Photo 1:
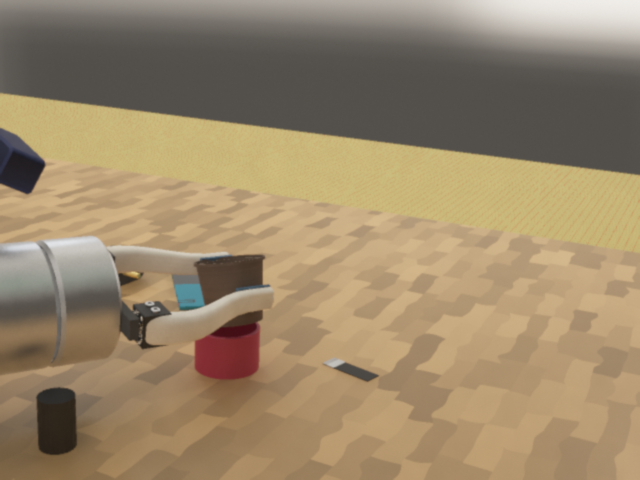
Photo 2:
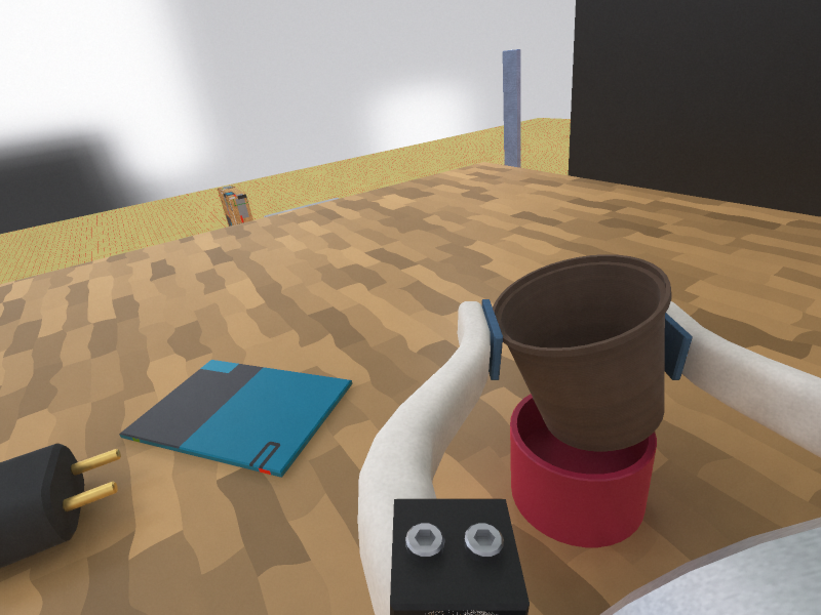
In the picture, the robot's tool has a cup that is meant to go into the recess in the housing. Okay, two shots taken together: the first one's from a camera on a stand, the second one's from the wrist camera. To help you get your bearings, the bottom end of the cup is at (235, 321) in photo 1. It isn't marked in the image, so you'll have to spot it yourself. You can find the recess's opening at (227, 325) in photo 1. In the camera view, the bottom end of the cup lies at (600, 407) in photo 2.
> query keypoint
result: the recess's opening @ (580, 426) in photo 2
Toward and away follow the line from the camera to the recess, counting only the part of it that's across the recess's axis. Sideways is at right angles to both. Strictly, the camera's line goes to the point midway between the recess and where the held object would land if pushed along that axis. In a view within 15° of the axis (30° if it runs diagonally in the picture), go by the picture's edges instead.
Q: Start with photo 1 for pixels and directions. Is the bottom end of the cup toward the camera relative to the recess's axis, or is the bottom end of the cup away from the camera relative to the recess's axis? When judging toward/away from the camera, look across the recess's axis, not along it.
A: toward
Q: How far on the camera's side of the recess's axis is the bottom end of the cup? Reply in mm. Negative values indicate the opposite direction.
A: +4.8
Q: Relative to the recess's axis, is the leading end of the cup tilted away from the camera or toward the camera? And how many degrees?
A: toward, 13°
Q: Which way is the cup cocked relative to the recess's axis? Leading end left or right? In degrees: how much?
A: right, 7°
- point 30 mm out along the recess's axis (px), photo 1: (228, 283)
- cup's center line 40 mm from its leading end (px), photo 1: (229, 261)
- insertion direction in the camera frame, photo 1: [-0.05, 0.96, 0.28]
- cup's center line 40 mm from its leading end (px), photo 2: (574, 301)
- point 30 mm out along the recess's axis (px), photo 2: (586, 345)
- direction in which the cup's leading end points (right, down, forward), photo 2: [0.36, 0.82, 0.44]
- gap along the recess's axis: 5.1 mm
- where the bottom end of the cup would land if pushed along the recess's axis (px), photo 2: (599, 419)
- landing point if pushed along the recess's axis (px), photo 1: (235, 328)
